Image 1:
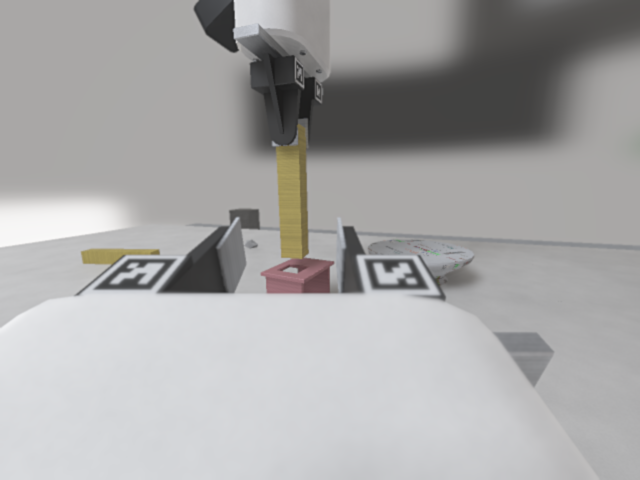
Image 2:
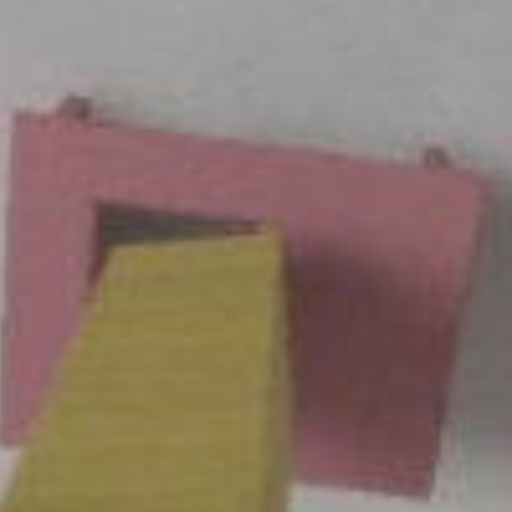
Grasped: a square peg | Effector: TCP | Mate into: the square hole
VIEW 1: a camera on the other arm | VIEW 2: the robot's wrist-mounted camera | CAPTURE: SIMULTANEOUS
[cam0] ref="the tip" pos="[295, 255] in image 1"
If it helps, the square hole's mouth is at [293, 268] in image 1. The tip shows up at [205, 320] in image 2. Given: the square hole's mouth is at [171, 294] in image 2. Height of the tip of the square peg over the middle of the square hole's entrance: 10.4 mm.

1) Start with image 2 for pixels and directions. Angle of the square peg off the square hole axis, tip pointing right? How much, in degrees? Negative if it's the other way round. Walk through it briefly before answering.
Tip at [205, 320]
50 mm back along its center line: [174, 469]
If it were straight, that would be at [173, 474]
The difference has a component of 0.1 px left
At about 11.02 px/mm, that's 0.1 / 11.02 = 0.0 mm
Its rear end leans asin(0.0 / 50) = 0° that way
=> 0
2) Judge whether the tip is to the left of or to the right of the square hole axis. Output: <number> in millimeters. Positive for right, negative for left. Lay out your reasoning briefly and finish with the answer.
Tip at [205, 320], square hole at [171, 294]
Gap along the axis ≈ 10.4 mm
Pushed straight in, it lands at [209, 296]
Its miss has a component of 37.7 px right
Scale that way ≈ 8.11 px/mm
Offset = 37.7 / 8.11 = 4.6 mm
=> 4.6
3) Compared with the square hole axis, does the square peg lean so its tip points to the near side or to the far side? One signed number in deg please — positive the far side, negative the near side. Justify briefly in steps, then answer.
Tip at [205, 320]
50 mm back along its center line: [174, 469]
If it were straight, that would be at [173, 474]
The difference has a component of 5.8 px to the near side
At about 10.22 px/mm, that's 5.8 / 10.22 = 0.6 mm
Its rear end leans asin(0.6 / 50) = 1° that way, so its tip points to the far side
=> 1
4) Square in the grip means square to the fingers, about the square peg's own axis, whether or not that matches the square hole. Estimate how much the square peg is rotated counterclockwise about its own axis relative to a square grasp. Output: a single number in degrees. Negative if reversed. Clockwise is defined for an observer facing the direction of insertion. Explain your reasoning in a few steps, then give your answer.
Across its tip, its midline runs from [125, 326] to [284, 314]
Square in the fingers, that would run from [124, 320] to [285, 320]
So it's rolled about 4° counterclockwise
=> 4
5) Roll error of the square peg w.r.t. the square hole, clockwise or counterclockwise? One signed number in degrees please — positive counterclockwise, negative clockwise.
12
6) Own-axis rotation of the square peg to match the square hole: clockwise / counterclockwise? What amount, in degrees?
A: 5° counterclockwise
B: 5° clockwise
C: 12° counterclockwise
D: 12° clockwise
D
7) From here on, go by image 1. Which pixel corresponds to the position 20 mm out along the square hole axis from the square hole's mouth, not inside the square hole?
[292, 246]
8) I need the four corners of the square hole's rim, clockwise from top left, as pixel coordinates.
[277, 270], [289, 264], [308, 266], [296, 273]
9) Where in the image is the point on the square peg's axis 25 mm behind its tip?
[294, 227]
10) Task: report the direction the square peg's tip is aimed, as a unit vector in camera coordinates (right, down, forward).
[0.02, 0.98, 0.19]
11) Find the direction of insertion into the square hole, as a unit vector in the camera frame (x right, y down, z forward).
[0.01, 0.98, 0.20]
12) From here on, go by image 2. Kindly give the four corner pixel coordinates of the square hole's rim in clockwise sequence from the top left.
[98, 204], [259, 226], [240, 380], [87, 360]
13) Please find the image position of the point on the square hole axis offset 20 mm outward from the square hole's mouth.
[158, 342]
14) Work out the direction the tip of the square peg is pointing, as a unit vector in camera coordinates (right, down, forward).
[0.00, -0.46, 0.89]
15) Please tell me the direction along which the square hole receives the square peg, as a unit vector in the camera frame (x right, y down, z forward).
[0.00, -0.47, 0.88]
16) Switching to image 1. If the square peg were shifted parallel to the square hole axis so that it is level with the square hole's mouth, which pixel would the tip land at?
[295, 266]
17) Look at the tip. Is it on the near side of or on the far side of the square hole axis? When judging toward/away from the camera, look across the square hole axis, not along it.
Far side
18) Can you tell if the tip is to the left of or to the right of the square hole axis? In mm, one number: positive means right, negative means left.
2.2
